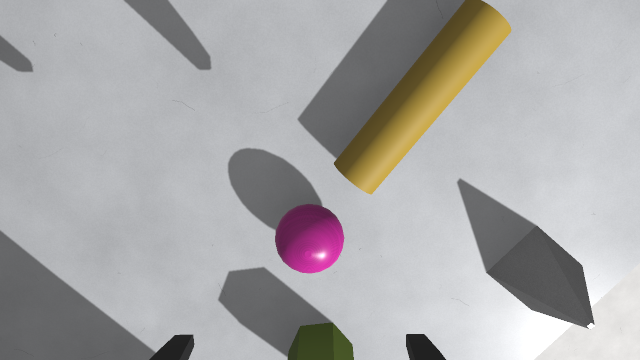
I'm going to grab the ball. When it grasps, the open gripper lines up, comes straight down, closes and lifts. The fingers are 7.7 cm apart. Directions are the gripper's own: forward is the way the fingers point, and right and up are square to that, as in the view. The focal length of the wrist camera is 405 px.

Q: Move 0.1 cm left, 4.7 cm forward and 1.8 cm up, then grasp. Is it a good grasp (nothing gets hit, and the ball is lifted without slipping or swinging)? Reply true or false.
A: false

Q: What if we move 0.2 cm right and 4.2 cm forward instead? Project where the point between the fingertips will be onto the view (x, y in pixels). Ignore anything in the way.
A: (310, 278)

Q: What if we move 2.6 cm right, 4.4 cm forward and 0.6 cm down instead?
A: (361, 287)
